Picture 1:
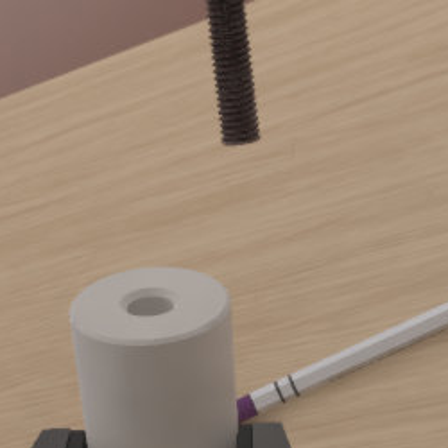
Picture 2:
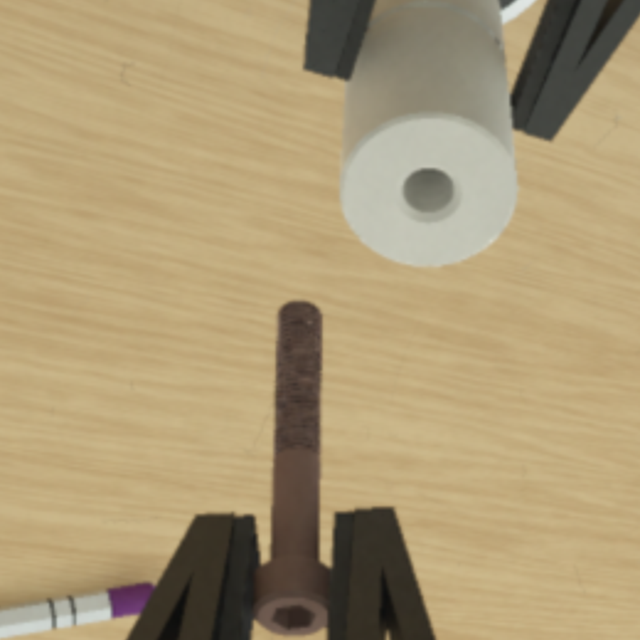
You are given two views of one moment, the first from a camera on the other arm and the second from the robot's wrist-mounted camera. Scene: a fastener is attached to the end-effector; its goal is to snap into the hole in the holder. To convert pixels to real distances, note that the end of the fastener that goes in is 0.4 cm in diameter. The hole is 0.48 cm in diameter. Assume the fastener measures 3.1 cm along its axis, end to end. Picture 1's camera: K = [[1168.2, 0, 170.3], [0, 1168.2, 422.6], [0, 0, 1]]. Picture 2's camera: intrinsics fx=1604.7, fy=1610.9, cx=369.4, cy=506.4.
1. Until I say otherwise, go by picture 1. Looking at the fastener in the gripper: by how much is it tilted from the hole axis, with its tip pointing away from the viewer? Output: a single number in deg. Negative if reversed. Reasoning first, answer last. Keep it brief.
Tip at (241, 141)
10 mm back along its center line: (228, 35)
If it were straight, that would be at (236, 37)
The difference has a component of 4.7 px away from the viewer
At about 3.01 px/mm, that's 4.7 / 3.01 = 1.6 mm
Its back end leans asin(1.6 / 10) = 9° that way, so its tip points toward the viewer
=> -9

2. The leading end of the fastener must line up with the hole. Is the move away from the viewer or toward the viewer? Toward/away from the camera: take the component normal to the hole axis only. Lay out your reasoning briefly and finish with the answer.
Picture 1: tip at (241, 141), hole at (149, 301)
Picture 2: tip at (299, 314), hole at (428, 194)
Let g be the gap along the axis, d the offset away from picture 1's camera, and s the offset to the right in picture 1
s ≈ 10.1 mm
In picture 1 it looks 14.7 mm out along the axis: 0.89 g + 0.46 d - 0.02 s = 14.7
In picture 2 it looks 9.9 mm out along the axis: 0.54 g + 0.81 d - 0.23 s = 9.9
Solving: g = 13.6 mm, d = 6.0 mm
=> toward

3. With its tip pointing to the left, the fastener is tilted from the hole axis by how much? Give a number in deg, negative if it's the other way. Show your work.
Tip at (241, 141)
10 mm back along its center line: (228, 35)
If it were straight, that would be at (236, 37)
The difference has a component of 6.8 px to the left
At about 10.68 px/mm, that's 6.8 / 10.68 = 0.6 mm
Its back end leans asin(0.6 / 10) = 3° that way, so its tip points to the right
=> -3

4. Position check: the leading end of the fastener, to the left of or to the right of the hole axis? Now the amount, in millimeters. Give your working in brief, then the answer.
Tip at (241, 141), hole at (149, 301)
Gap along the axis ≈ 13.7 mm
Pushed straight in, it lands at (246, 267)
Its miss has a component of 99.2 px to the right
Scale that way ≈ 9.77 px/mm
Offset = 99.2 / 9.77 = 10.2 mm
=> 10.2 mm right
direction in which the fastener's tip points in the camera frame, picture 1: [0.14, 0.90, 0.41]
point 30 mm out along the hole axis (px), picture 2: (432, 405)
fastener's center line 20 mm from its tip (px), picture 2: (296, 498)
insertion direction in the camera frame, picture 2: [0.02, -0.69, 0.73]
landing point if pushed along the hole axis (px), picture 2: (306, 225)

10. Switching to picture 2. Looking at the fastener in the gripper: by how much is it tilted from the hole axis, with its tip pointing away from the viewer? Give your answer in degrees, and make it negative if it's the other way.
-10

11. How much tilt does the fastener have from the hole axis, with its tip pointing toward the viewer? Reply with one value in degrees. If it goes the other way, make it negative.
10
